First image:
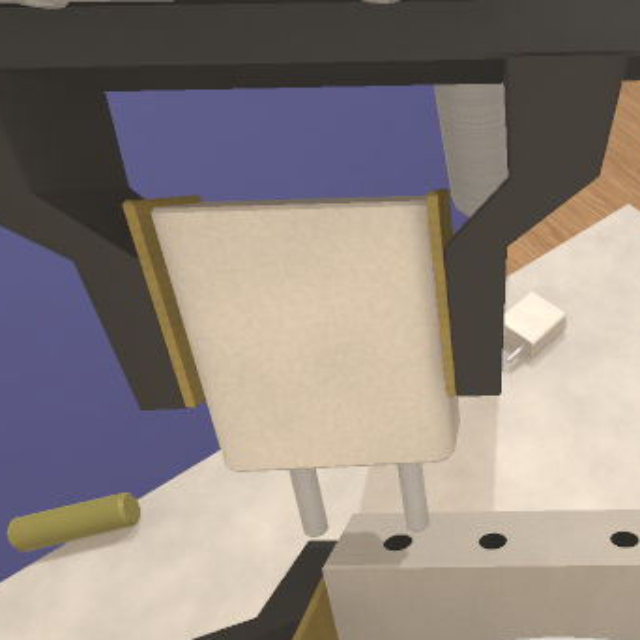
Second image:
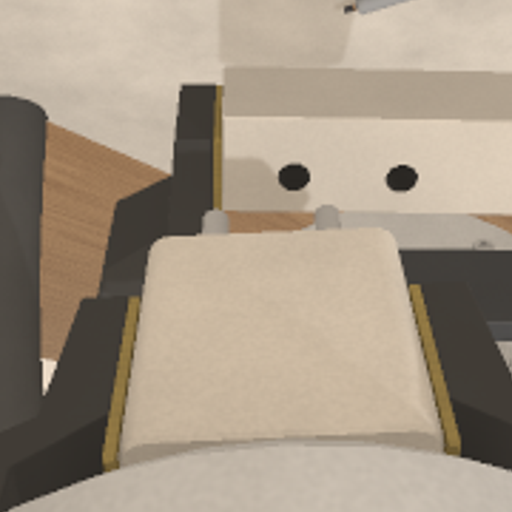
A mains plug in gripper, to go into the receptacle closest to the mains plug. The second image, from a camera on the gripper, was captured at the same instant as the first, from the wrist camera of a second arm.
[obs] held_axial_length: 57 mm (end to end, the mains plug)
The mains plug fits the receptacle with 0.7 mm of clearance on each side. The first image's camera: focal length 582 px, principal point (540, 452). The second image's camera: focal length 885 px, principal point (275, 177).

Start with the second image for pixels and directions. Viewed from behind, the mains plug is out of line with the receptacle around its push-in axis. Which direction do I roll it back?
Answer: Clockwise
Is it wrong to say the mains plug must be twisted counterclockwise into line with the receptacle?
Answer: Yes
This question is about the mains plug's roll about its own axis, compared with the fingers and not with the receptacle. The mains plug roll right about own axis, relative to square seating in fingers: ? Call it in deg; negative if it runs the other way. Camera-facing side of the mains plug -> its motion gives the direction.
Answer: 0
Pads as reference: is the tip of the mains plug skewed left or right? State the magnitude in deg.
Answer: 0°
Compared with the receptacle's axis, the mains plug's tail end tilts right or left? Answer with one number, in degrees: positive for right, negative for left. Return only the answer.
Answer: 0
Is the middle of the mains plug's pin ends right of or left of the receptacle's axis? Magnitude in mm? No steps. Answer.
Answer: Left, 14.0 mm
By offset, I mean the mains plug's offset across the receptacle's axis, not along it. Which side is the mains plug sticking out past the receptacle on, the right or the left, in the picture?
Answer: left
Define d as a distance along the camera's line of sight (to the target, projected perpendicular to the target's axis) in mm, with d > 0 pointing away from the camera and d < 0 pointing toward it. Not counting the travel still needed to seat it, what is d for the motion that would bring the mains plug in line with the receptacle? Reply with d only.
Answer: -2.1
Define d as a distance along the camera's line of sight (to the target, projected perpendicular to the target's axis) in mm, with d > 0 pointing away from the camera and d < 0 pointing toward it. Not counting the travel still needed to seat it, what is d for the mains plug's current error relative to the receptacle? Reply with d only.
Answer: 2.1
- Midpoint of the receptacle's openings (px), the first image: (445, 541)
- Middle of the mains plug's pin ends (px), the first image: (367, 529)
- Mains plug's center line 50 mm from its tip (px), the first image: (316, 253)
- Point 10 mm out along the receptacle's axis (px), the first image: (440, 498)
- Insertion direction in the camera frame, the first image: [0.02, 0.90, 0.44]
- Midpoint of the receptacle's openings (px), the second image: (348, 177)
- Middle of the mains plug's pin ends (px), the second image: (271, 215)
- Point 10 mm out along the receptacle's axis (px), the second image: (353, 209)
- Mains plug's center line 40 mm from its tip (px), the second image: (278, 385)
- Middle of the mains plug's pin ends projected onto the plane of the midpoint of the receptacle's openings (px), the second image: (270, 196)
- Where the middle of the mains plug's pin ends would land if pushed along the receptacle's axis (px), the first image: (372, 555)
